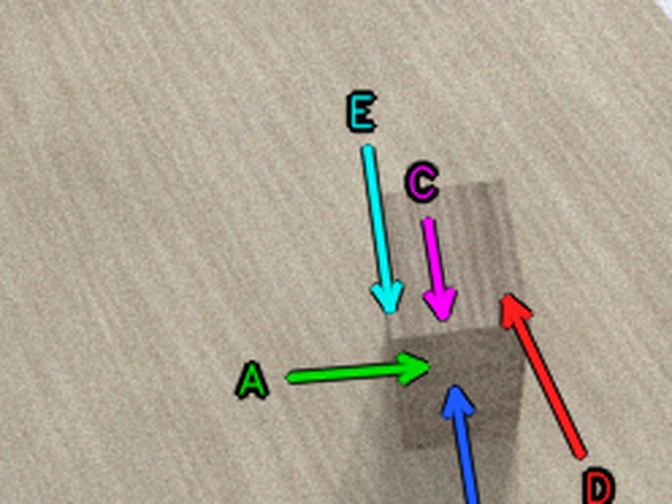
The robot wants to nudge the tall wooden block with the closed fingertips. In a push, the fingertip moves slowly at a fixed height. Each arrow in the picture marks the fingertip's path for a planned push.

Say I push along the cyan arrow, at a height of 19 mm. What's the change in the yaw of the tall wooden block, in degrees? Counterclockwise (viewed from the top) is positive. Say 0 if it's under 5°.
26
